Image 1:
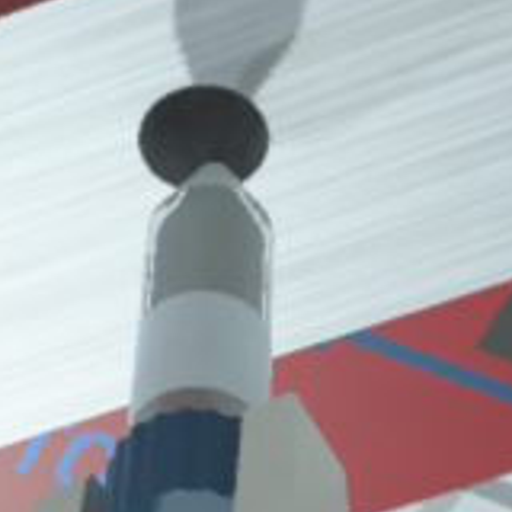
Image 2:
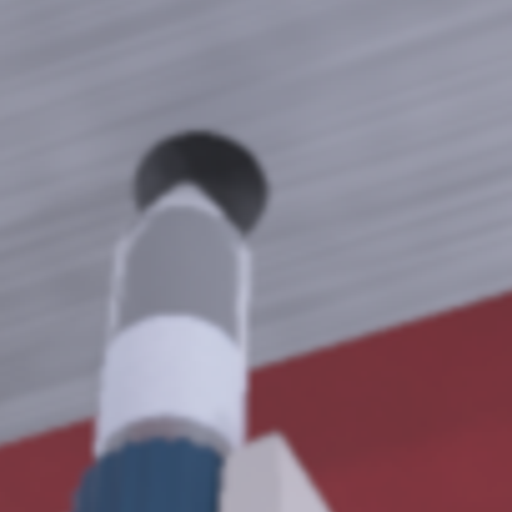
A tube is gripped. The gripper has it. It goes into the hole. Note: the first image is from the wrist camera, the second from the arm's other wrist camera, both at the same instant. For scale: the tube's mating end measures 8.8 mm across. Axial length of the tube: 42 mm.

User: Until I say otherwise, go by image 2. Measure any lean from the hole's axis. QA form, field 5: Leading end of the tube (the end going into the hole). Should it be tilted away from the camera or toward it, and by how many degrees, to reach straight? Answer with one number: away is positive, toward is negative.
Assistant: 2°
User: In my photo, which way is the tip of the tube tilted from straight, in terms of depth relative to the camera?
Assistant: Toward the camera
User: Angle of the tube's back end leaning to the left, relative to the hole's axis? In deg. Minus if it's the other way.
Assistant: -3
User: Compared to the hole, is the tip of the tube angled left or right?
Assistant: Left.
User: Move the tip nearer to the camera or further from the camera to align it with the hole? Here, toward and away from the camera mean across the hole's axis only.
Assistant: further
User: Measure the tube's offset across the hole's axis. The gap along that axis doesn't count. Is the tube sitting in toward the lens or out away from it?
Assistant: in
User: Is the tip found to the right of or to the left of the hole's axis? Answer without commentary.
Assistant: left
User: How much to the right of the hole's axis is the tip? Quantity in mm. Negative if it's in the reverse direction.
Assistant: -0.9
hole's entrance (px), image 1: (203, 139)
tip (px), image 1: (214, 175)
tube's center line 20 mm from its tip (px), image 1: (204, 340)
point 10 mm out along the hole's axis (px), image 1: (204, 221)
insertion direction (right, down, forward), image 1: [-0.03, -0.57, 0.82]
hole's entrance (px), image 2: (200, 190)
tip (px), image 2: (186, 197)
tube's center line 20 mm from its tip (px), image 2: (175, 367)
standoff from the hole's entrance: 3.0 mm
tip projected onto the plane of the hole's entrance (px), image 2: (189, 176)
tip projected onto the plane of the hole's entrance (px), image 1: (214, 152)
